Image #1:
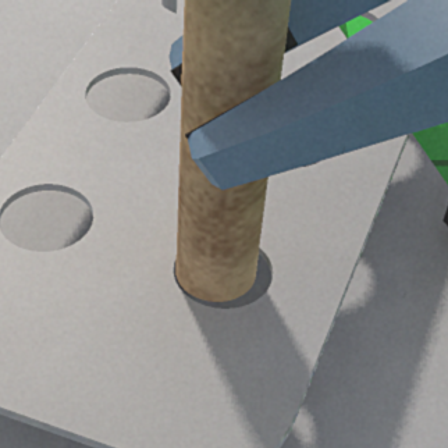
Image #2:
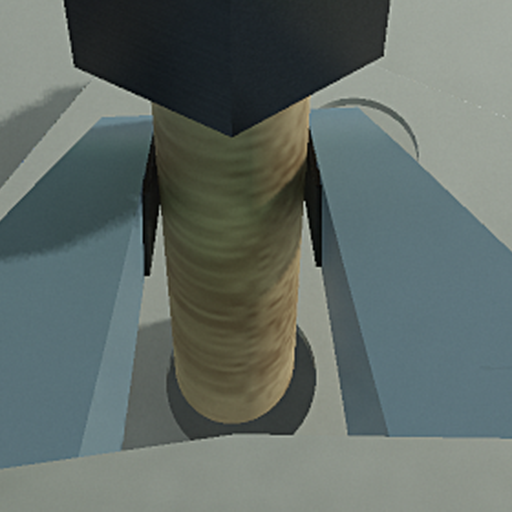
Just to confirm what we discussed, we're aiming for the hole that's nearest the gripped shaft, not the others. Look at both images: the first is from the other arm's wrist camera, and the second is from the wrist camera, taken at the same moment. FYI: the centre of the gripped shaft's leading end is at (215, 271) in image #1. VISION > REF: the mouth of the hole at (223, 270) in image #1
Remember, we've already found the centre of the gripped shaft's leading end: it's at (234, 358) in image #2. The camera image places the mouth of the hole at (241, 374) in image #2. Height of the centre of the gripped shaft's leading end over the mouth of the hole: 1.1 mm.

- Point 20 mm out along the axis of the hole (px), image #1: (228, 206)
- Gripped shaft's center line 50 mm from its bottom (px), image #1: (230, 89)
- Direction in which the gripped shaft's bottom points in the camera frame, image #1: [0.00, 0.58, 0.82]
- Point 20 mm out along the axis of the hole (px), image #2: (241, 308)
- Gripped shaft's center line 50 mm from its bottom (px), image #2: (232, 165)
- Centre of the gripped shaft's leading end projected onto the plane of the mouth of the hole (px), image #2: (234, 361)
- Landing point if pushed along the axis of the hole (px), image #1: (215, 274)
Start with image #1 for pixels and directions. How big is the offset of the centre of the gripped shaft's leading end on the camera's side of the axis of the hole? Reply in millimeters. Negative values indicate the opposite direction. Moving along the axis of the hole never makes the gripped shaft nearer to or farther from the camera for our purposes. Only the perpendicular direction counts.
1.4
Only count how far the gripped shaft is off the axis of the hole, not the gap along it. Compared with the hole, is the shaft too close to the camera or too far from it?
Too close
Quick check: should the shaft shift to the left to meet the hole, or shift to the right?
It should shift to the right.
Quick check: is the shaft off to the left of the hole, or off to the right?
It's off to the left.
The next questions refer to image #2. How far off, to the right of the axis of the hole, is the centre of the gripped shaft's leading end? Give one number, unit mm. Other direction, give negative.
-1.0
